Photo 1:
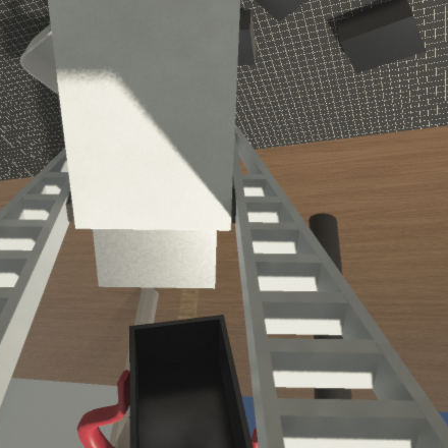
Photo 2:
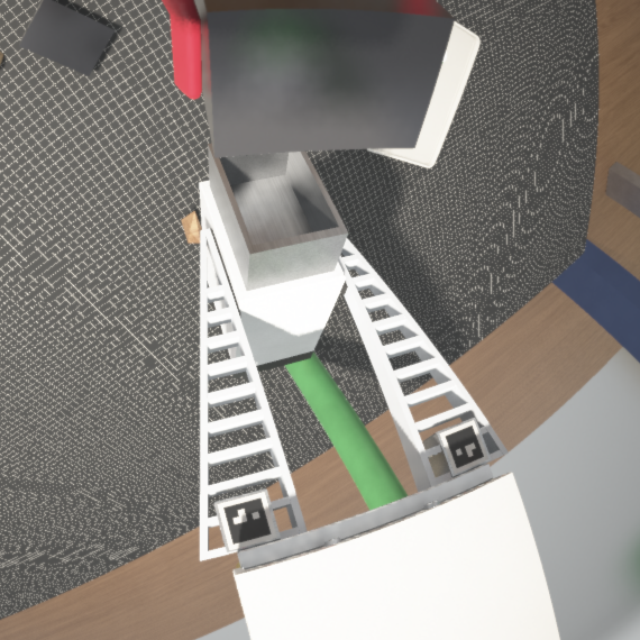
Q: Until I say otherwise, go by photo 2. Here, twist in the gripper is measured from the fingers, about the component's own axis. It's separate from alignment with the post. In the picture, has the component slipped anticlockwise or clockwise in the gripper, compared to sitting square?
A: clockwise

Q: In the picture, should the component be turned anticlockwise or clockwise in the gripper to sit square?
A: anticlockwise

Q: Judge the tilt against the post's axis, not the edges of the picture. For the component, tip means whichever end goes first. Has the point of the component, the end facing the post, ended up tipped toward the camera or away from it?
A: Toward the camera

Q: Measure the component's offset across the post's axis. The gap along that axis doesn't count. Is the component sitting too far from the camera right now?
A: No

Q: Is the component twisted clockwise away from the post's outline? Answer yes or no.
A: Yes

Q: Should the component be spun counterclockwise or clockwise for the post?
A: Counterclockwise

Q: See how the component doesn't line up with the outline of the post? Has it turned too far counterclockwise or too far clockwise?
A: clockwise
